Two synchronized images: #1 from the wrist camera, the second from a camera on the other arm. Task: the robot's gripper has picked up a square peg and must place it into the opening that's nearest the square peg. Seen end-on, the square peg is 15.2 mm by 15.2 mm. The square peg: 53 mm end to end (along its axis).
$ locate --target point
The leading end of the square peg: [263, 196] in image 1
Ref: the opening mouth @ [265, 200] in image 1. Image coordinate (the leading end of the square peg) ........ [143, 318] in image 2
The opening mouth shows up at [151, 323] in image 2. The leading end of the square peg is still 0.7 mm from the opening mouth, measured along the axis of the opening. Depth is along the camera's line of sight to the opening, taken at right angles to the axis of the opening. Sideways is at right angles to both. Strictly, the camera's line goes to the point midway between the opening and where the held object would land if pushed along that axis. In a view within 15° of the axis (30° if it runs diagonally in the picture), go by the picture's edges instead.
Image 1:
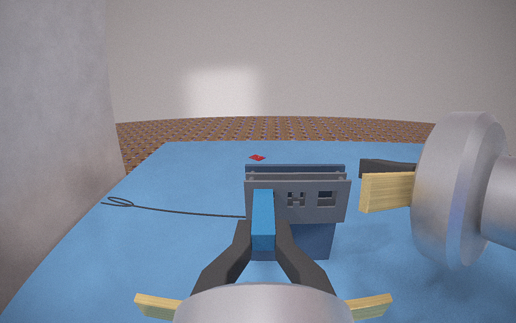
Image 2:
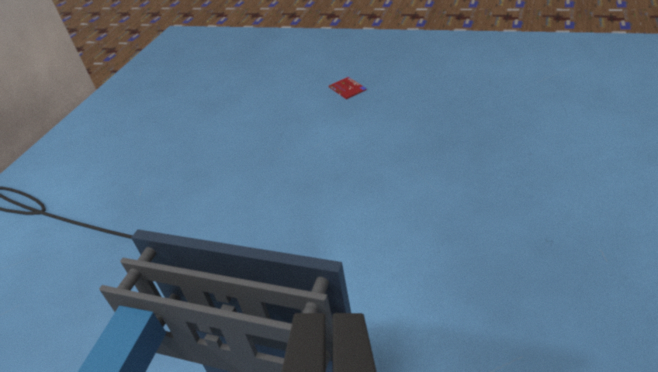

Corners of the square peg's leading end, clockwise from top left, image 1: [253, 188], [272, 188], [272, 203], [254, 203]
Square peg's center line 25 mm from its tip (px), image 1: [263, 215]
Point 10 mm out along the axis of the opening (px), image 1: [264, 206]
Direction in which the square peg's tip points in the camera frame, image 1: [0.00, -0.44, 0.90]
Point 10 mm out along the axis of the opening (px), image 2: [137, 345]
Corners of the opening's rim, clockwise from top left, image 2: [126, 308], [161, 315], [174, 338], [141, 330]
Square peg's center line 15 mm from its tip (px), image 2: [123, 353]
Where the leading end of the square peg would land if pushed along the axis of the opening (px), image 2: [144, 317]
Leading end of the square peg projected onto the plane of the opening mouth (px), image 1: [263, 196]
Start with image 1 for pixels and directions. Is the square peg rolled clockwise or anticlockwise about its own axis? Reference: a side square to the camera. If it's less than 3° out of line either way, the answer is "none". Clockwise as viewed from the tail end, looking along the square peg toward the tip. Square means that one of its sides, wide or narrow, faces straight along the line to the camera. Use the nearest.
none
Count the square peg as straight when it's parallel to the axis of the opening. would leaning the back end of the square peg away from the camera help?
no
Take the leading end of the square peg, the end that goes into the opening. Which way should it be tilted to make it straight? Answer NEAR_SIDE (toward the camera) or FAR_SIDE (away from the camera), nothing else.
FAR_SIDE
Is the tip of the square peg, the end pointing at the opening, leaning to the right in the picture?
No
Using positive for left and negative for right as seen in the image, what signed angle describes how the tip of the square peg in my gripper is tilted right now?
2.1°
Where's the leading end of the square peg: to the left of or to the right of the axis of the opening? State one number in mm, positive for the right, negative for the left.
-1.6
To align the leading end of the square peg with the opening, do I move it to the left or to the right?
Right
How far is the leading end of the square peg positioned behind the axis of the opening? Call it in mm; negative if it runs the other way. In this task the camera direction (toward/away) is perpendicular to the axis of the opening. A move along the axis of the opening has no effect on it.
-3.8
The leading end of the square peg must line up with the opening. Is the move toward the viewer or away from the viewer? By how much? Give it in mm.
Away, 3.8 mm
